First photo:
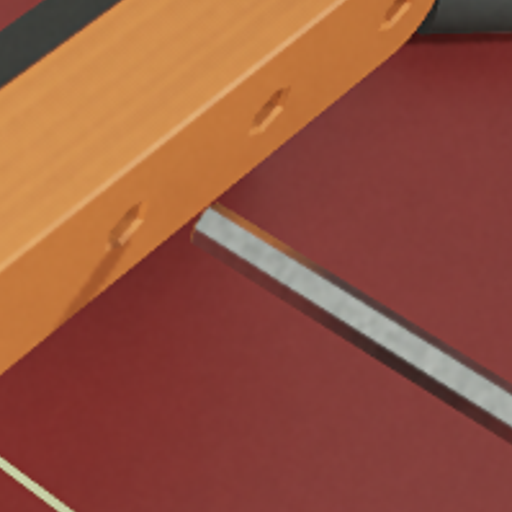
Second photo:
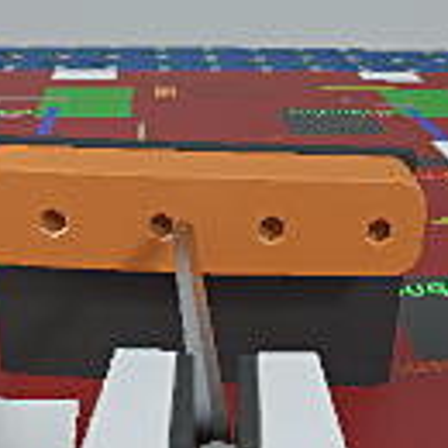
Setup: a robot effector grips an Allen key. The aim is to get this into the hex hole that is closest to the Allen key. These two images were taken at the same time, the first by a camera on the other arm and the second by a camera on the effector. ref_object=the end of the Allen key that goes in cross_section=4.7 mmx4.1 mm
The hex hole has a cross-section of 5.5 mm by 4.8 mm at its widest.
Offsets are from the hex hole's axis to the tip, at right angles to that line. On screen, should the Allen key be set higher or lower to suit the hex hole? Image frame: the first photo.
lower
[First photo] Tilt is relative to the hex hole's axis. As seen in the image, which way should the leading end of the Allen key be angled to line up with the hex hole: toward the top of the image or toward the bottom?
top
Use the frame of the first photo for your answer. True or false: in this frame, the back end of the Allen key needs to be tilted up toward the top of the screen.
False
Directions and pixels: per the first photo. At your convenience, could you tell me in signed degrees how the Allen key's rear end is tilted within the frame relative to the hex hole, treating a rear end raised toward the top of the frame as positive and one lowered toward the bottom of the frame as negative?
+6.3°
